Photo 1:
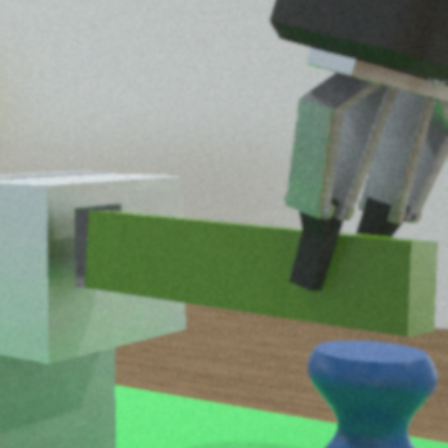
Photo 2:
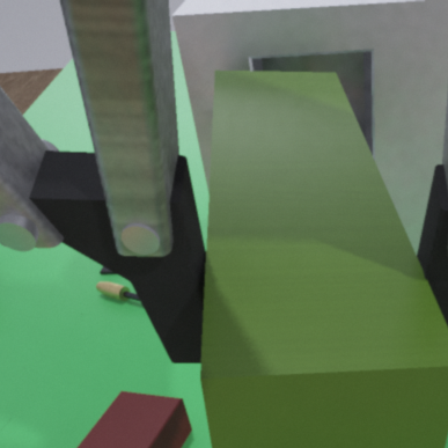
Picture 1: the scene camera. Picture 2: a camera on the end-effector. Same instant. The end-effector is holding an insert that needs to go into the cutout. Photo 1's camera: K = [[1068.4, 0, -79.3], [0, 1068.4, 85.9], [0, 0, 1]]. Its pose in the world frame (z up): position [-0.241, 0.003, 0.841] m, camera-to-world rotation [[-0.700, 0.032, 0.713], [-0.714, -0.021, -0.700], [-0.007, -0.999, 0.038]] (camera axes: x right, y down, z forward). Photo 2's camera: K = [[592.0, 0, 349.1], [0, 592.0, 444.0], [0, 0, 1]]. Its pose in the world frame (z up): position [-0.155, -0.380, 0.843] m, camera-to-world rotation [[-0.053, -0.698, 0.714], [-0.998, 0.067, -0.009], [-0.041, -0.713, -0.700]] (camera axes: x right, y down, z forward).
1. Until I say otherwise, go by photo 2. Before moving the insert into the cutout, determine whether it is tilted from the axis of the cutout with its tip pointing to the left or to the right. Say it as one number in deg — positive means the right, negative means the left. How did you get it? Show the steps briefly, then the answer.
Tip at [278, 135]
50 mm back along its center line: [291, 215]
If it were straight, that would be at [270, 209]
The difference has a component of 20.8 px to the right
At about 4.54 px/mm, that's 20.8 / 4.54 = 4.6 mm
Its tail end leans asin(4.6 / 50) = 5° that way, so its tip points to the left
So: -5
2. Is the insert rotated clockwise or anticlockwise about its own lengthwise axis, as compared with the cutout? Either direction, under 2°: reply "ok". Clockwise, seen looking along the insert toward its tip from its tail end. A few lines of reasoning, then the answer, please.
Across its tip, its midline runs from [221, 135] to [333, 135]
Matched to the cutout, that would run from [222, 140] to [333, 130]
So it's rolled about 5° clockwise
So: Clockwise
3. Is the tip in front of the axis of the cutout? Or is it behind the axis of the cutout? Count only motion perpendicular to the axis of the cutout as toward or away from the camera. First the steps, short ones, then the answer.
Photo 2: tip at [278, 135], cutout at [316, 121]
Photo 1: tip at [106, 248], cutout at [99, 245]
Let g be the gap along the axis, d the offset away from photo 2's camera, and s the offset to the right in photo 2
s ≈ -10.8 mm
In photo 2 it looks 3.2 mm out along the axis: 0.27 g + 0.96 d + 0.1 s = 3.2
In photo 1 it looks 3.0 mm out along the axis: 0.81 g + 0.59 s = 3.0
Solving: g = 11.6 mm, d = 1.2 mm
So: Behind
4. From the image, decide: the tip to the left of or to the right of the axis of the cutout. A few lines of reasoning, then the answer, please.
Tip at [278, 135], cutout at [316, 121]
Gap along the axis ≈ 11.5 mm
Pushed straight in, it lands at [279, 122]
Its miss has a component of 36.7 px to the left
Scale that way ≈ 3.41 px/mm
Offset = 36.7 / 3.41 = 10.8 mm
So: Left
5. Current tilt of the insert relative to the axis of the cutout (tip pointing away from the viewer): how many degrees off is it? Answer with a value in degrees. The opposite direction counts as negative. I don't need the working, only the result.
-1
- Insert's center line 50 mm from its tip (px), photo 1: [218, 262]
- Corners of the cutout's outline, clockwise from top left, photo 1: [75, 209], [121, 204], [122, 279], [76, 287]
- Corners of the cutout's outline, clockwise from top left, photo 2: [251, 59], [371, 52], [373, 175], [267, 182]
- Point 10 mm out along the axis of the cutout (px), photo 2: [316, 132]
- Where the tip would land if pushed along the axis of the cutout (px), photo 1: [84, 246]
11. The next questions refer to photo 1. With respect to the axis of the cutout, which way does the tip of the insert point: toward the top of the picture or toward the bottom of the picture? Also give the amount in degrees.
Up, 1°
